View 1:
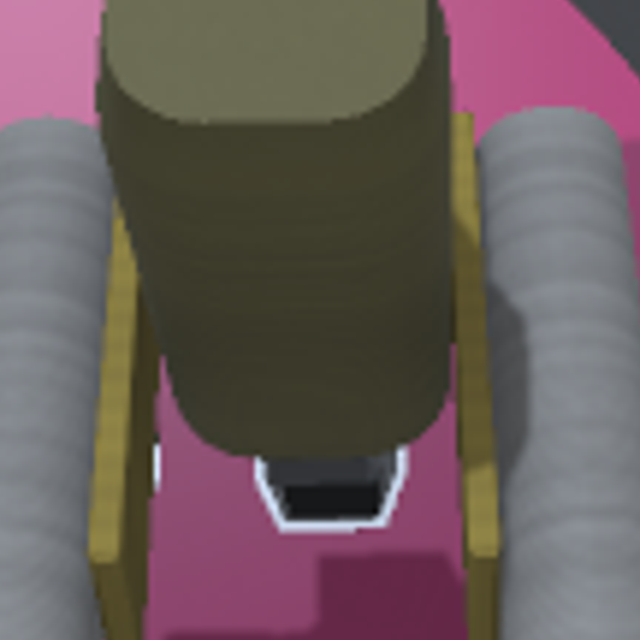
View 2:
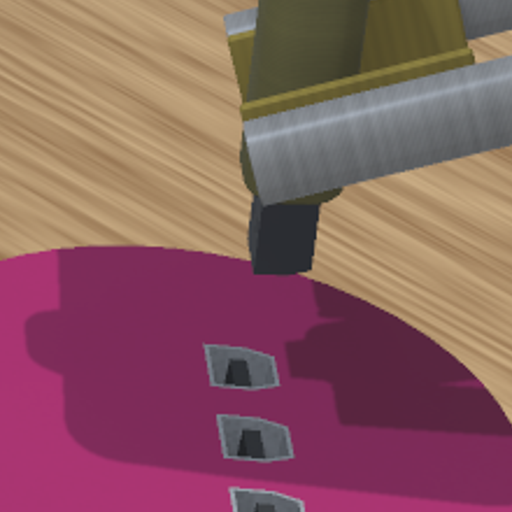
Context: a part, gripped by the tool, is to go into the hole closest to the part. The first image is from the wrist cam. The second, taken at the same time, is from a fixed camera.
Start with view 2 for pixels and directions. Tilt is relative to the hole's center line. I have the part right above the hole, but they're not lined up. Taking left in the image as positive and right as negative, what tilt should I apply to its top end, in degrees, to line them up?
-5°
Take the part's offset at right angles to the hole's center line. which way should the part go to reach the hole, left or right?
left
